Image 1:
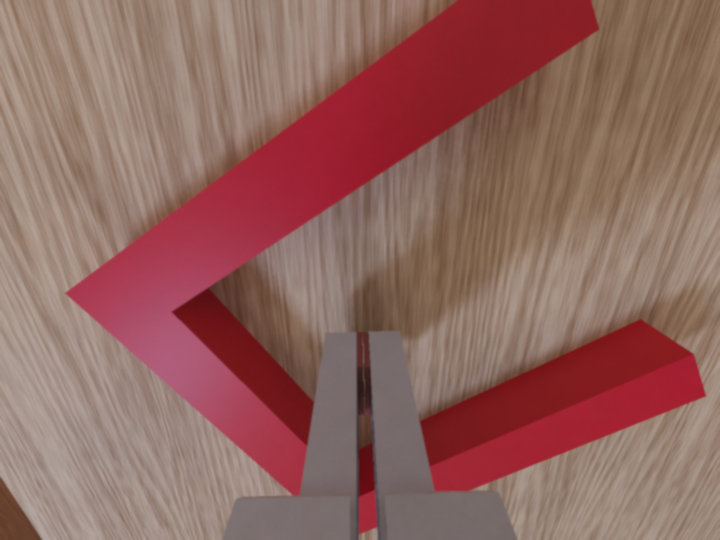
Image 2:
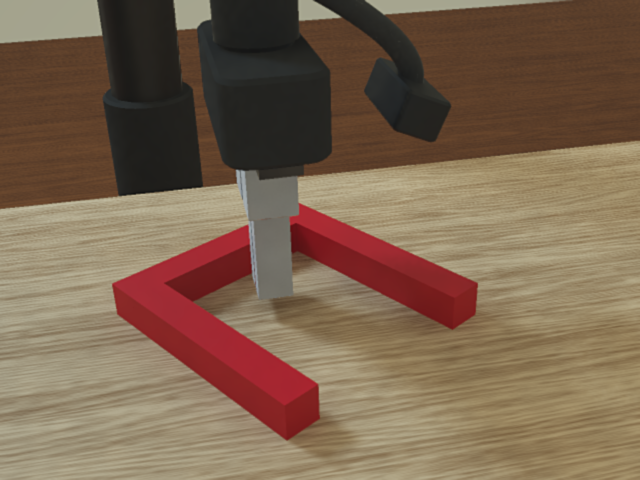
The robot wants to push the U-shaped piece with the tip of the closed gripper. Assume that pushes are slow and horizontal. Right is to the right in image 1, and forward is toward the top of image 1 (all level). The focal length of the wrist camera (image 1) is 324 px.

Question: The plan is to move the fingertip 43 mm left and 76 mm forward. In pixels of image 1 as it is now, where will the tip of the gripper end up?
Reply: [209, 130]

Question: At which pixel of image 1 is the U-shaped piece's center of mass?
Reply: [367, 351]

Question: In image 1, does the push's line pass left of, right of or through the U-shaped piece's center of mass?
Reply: Through it

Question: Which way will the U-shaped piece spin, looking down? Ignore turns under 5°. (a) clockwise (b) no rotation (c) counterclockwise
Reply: b

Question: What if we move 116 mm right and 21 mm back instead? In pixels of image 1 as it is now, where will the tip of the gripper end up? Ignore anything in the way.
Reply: [655, 396]

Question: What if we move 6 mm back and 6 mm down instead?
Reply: [362, 357]

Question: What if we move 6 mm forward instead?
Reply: [363, 340]

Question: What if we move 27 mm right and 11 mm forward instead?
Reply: [439, 330]
